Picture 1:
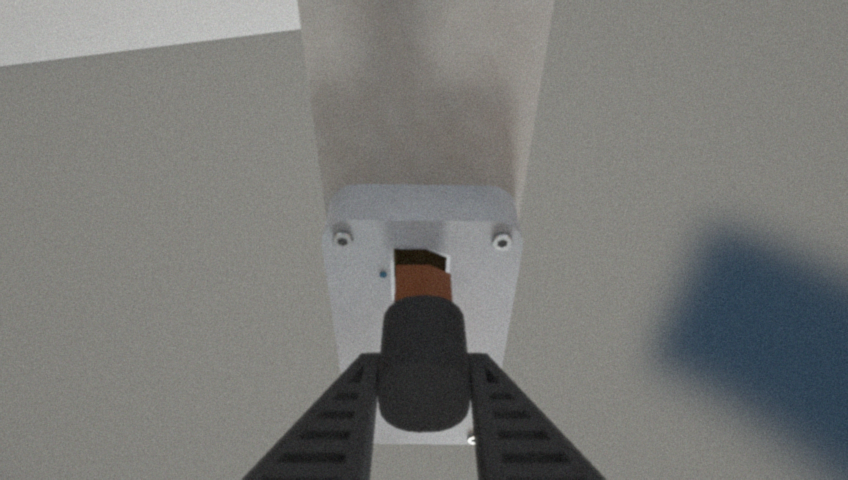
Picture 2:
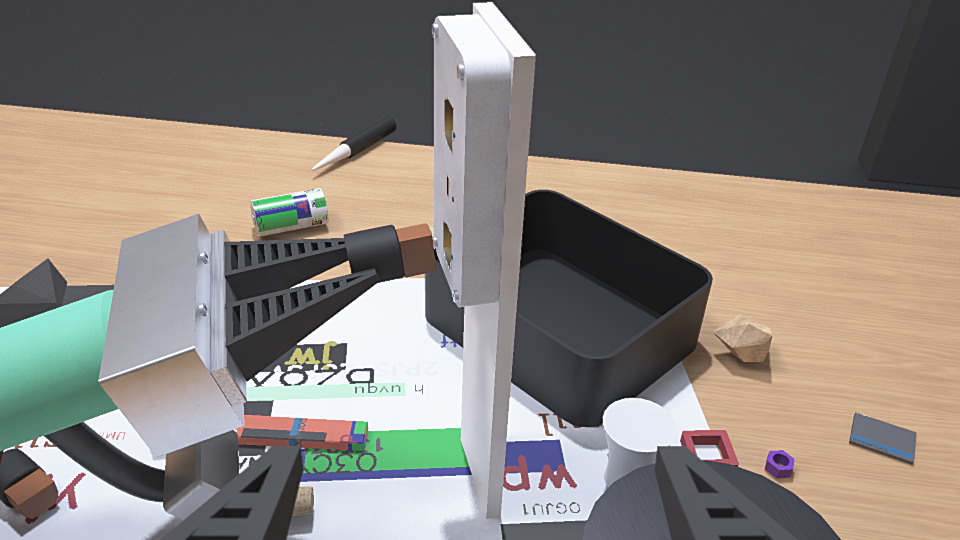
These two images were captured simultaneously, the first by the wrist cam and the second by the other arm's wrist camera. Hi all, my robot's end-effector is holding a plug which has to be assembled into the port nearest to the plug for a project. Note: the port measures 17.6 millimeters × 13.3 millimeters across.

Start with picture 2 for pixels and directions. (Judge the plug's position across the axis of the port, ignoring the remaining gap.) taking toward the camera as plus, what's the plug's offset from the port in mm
-0.7 mm
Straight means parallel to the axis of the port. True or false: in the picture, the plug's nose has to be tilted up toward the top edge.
False
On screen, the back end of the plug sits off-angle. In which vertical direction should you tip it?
Up
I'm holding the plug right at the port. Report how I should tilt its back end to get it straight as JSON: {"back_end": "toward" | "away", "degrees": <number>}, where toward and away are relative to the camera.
{"back_end": "toward", "degrees": 3.8}
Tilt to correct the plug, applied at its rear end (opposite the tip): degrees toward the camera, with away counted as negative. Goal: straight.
3.8°
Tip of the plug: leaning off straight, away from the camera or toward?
Toward
